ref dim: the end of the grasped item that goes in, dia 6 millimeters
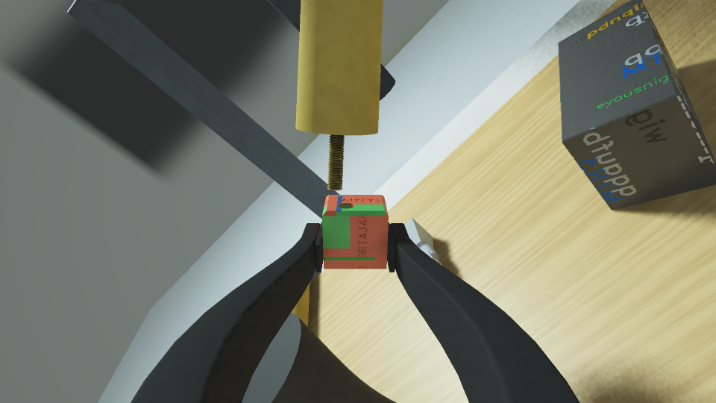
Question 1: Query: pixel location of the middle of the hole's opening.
[346, 205]
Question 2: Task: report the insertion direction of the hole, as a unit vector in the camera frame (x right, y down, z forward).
[0.00, 0.94, 0.35]
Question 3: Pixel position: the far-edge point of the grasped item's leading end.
[334, 186]
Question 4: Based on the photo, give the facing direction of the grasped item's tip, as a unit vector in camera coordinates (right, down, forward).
[-0.06, 0.96, 0.29]
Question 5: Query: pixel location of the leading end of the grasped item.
[334, 188]
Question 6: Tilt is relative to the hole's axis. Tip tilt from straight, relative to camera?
3° toward the camera.
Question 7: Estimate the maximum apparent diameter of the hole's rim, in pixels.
16 px
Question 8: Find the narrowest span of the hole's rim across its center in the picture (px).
6 px
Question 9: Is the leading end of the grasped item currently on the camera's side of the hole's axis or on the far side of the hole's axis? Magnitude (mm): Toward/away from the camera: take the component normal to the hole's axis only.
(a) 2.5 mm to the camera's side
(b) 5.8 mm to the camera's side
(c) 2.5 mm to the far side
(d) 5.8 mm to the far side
b
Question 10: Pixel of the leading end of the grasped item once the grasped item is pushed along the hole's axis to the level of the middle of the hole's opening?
[335, 211]
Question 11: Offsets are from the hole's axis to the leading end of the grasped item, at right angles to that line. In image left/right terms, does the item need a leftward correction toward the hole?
No
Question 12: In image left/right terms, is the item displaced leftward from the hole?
Yes
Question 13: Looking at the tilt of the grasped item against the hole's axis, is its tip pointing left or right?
left
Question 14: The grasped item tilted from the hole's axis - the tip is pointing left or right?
left
